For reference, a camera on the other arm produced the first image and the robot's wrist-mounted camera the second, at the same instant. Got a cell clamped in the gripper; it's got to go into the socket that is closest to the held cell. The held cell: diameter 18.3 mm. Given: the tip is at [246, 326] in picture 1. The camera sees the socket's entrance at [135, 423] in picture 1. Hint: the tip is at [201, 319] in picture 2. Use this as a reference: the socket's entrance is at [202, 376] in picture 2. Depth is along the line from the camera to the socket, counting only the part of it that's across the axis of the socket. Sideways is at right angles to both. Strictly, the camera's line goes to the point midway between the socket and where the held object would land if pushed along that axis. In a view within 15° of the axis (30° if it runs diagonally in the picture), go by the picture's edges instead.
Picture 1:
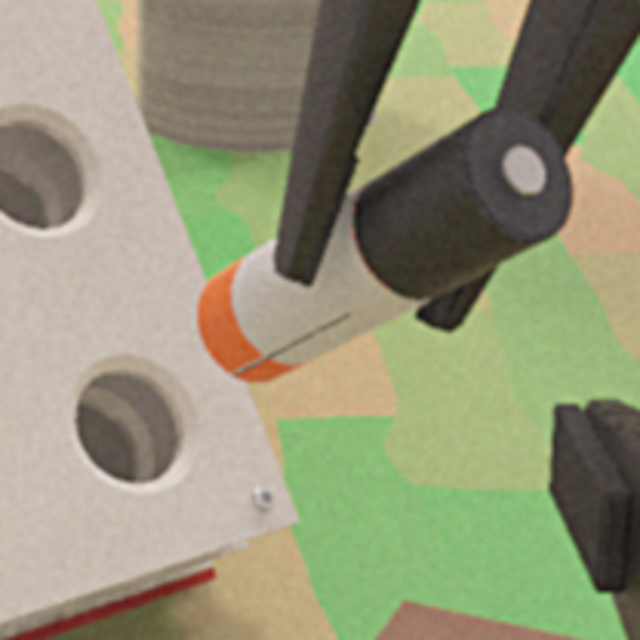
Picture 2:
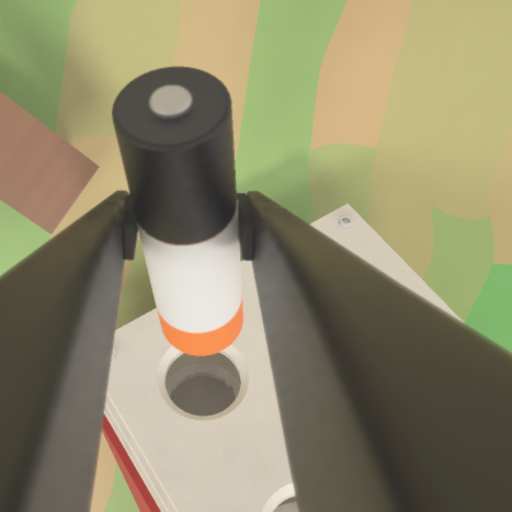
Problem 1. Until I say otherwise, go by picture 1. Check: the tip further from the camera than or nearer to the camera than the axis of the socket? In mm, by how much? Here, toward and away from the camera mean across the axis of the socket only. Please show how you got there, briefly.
Picture 1: tip at [246, 326], socket at [135, 423]
Picture 2: tip at [201, 319], socket at [202, 376]
Let g be the gap along the axis, d the offset away from picture 1's camera, and s the offset downward in picture 1
s ≈ -2.5 mm
In picture 1 it looks 22.4 mm out along the axis: 0.52 g + 0.86 d + 0.01 s = 22.4
In picture 2 it looks 12.3 mm out along the axis: 0.42 g - 0.68 d + 0.61 s = 12.3
Solving: g = 38.0 mm, d = 3.1 mm
So: further, 3.1 mm
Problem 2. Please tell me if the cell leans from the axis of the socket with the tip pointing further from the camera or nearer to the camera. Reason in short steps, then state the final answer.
If it were straight, the cell would be seen about 35° from end-on
It's seen about 37° from end-on
Its rear end leans 37 - 35 = 2° further from the camera, so its tip points nearer to the camera
So: nearer
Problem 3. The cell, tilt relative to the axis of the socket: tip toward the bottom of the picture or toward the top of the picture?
up
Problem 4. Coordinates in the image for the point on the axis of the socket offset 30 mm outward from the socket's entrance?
[217, 366]
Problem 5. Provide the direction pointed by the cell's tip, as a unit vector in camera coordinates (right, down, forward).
[-0.51, 0.24, 0.83]
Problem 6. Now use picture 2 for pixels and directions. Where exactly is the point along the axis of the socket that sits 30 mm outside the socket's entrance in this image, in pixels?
[202, 321]
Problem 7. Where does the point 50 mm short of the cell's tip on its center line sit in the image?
[180, 170]
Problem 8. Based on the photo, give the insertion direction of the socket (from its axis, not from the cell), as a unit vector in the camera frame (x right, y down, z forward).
[0.04, 0.60, 0.80]
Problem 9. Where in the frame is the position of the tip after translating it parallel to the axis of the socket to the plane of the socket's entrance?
[202, 390]
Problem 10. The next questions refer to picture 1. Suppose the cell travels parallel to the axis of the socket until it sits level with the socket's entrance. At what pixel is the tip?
[139, 402]
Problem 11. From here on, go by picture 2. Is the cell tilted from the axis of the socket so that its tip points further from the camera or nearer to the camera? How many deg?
nearer, 1°
